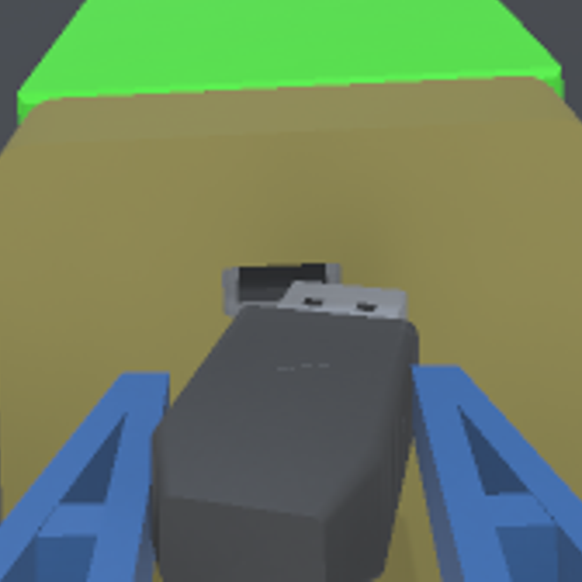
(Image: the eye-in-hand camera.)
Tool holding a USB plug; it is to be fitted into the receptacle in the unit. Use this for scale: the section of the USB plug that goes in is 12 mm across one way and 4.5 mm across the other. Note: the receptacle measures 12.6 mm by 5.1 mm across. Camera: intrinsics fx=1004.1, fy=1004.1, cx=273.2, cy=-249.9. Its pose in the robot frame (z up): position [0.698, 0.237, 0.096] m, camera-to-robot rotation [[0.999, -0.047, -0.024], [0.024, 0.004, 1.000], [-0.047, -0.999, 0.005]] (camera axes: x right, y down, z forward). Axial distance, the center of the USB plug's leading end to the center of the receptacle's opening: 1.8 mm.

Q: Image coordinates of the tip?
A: (349, 307)
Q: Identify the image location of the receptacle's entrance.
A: (282, 289)
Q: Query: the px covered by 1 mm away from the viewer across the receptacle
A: 9.5
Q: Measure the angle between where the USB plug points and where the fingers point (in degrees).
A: 16.7°
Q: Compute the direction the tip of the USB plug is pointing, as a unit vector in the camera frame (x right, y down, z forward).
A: [0.24, 0.16, 0.96]
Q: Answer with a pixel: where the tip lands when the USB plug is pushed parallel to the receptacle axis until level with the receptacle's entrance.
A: (348, 298)
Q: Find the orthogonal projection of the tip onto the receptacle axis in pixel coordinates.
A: (282, 298)
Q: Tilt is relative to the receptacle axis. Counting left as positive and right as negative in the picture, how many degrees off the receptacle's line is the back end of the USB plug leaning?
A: 13.4°
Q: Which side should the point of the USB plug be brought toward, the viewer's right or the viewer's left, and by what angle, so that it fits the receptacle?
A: The viewer's left, 13.4°
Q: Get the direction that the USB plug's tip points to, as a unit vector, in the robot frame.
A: [0.21, 0.96, -0.16]
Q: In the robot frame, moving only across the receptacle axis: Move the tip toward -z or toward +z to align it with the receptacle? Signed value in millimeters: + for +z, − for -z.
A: +1.3
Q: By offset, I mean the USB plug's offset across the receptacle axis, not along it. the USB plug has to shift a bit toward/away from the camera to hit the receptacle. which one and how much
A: toward, 1.5 mm
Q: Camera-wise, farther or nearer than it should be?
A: Farther
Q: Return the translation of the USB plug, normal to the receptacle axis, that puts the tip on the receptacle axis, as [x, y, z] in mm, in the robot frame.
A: [-6.9, -0.2, 1.3]
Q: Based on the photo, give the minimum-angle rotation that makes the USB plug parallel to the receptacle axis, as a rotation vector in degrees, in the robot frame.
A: [9, 0, 14]
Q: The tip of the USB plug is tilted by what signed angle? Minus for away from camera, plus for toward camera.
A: -10.1°
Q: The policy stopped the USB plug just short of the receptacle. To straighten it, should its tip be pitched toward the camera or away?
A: Its tip should be pitched toward the camera.
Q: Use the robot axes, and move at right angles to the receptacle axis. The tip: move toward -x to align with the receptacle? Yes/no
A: Yes
